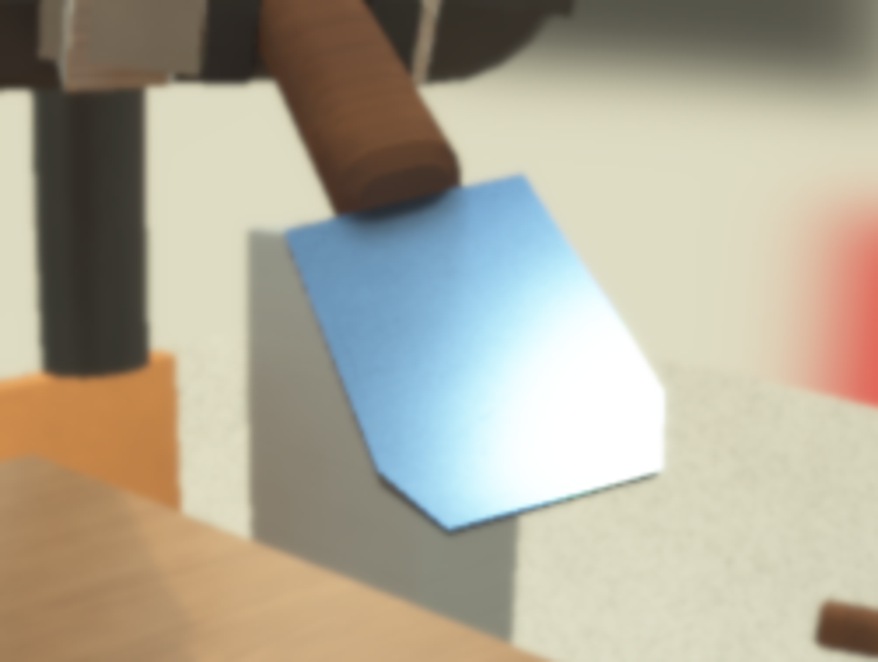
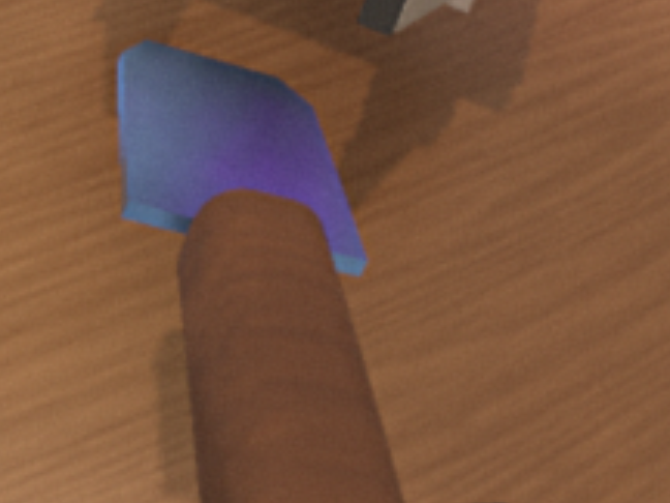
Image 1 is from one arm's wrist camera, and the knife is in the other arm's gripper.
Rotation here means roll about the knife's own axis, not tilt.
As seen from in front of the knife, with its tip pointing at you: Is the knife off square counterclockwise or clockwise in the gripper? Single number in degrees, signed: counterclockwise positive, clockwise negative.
15.9
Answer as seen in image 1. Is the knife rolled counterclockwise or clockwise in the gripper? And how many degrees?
Counterclockwise, 15.9 deg
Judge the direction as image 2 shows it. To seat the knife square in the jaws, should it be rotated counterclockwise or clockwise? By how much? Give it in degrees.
Counterclockwise, 15.9 deg
